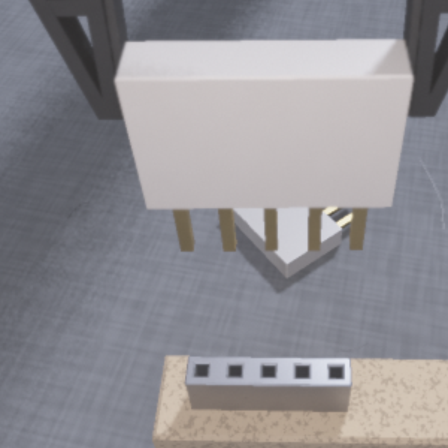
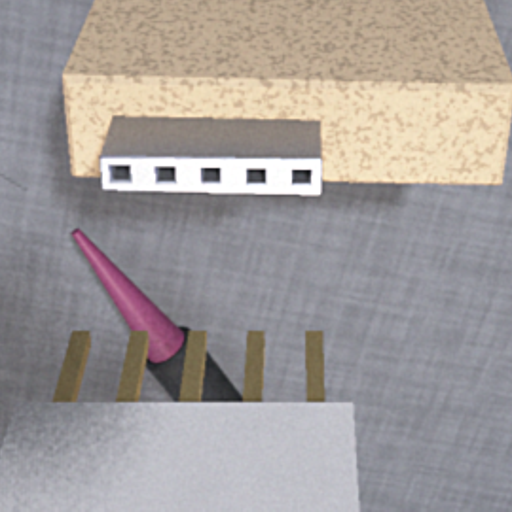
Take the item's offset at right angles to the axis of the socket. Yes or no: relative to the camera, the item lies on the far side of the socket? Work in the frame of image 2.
No

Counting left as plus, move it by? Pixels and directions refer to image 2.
1 mm

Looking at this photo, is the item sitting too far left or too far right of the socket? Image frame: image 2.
It's sitting too far right.
